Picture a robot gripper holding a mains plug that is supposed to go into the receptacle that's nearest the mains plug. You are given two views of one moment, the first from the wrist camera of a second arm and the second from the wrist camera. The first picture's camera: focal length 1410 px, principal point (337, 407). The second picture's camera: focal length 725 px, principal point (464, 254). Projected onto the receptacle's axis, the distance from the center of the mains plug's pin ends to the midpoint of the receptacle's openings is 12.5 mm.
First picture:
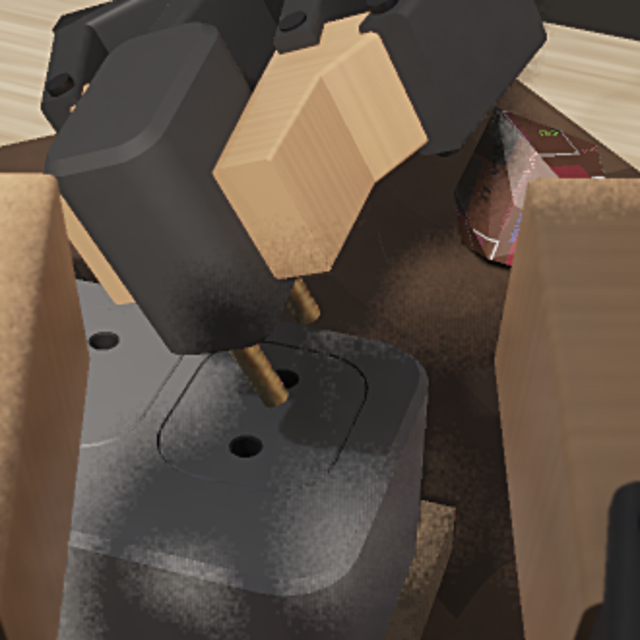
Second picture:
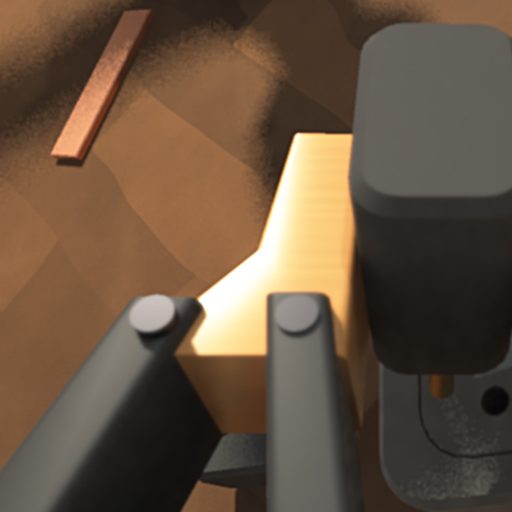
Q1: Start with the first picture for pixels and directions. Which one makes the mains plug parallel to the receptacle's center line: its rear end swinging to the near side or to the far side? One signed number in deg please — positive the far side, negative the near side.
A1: 2

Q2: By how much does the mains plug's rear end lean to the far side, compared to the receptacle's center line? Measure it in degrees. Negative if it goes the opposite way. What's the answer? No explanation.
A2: -2

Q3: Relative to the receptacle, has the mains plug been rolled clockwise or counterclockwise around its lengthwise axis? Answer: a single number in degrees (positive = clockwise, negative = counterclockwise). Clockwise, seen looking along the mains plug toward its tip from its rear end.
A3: 0

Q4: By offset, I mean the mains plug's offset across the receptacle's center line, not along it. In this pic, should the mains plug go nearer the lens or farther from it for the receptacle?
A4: Farther

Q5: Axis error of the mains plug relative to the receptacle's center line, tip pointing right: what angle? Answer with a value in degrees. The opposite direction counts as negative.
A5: 25
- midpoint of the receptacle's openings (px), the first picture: (264, 411)
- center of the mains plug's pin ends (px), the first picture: (294, 358)
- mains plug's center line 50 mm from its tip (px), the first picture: (144, 117)
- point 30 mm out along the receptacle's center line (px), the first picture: (262, 266)
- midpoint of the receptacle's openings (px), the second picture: (492, 351)
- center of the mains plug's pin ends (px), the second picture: (441, 339)
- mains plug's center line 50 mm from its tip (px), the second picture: (442, 133)
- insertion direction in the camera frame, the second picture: [0.37, 0.40, 0.84]
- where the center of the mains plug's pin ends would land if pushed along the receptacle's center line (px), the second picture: (467, 359)
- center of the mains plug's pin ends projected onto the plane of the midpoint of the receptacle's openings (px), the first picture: (294, 415)

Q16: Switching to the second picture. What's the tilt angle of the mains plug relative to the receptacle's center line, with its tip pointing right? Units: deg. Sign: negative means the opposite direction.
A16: -23

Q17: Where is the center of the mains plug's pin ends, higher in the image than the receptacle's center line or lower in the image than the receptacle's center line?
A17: lower

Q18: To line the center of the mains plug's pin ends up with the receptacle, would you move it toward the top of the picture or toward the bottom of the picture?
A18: up
